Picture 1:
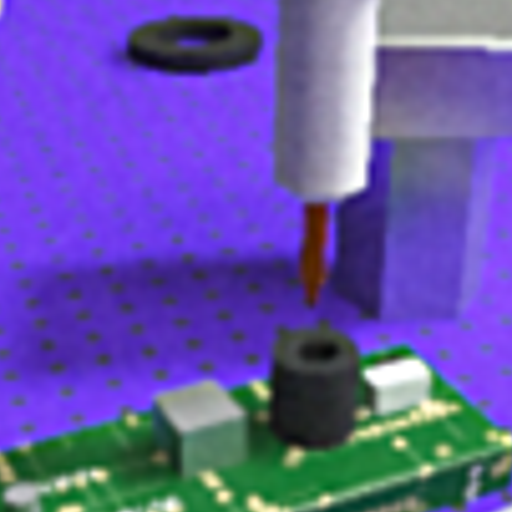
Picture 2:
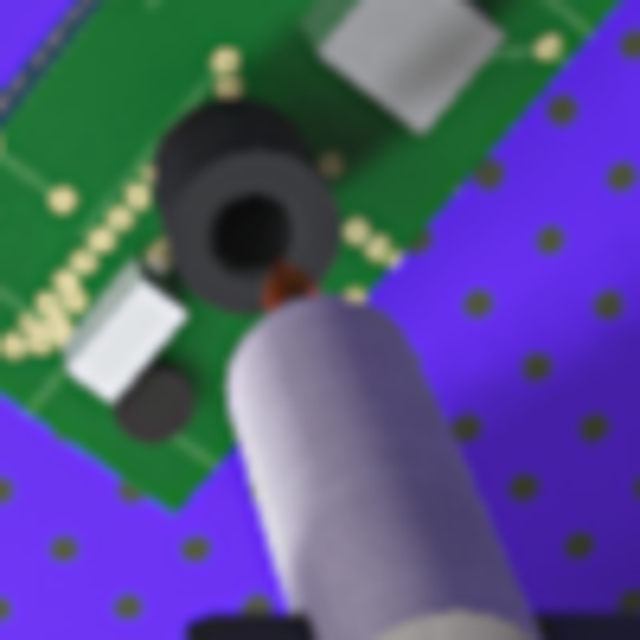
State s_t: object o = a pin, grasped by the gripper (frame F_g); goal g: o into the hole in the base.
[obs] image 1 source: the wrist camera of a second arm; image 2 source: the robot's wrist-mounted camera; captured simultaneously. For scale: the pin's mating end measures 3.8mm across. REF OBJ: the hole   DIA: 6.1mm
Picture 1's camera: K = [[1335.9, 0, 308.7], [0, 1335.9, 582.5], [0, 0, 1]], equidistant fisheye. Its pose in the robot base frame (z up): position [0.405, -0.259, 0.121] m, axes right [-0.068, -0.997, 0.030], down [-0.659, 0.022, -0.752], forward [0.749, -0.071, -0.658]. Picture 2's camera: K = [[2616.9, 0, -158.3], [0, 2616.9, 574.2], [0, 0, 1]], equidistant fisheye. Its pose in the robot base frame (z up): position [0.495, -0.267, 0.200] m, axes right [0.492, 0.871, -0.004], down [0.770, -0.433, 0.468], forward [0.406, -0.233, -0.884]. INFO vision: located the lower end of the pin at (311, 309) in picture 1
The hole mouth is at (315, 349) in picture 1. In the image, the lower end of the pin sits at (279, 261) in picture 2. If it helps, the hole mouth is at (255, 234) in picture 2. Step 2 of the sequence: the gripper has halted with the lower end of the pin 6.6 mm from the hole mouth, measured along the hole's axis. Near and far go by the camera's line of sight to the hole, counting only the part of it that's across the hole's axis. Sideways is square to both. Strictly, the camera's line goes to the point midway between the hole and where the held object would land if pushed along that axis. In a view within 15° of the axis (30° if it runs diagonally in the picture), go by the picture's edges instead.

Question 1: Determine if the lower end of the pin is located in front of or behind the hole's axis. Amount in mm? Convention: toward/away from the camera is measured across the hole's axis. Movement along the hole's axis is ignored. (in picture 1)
0 mm
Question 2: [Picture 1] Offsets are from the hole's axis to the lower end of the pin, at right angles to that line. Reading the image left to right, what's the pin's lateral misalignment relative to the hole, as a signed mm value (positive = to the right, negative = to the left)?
-1 mm
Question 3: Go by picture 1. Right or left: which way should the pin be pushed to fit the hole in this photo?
It should be pushed to the right.
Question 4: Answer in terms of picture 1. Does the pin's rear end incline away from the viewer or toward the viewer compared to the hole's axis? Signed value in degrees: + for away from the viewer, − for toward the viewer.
2
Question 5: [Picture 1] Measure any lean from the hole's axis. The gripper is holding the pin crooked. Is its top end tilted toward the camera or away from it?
away
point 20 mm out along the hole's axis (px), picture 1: (320, 222)
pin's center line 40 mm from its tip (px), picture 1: (325, 31)
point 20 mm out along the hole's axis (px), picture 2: (297, 340)
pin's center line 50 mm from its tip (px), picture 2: (413, 630)
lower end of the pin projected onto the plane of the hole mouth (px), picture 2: (265, 229)
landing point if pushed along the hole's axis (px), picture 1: (309, 349)
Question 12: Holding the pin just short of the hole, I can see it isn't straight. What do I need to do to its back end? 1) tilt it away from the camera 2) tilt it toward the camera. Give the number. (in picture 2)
2
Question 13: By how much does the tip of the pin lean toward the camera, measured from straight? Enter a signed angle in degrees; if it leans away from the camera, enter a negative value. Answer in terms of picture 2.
2°
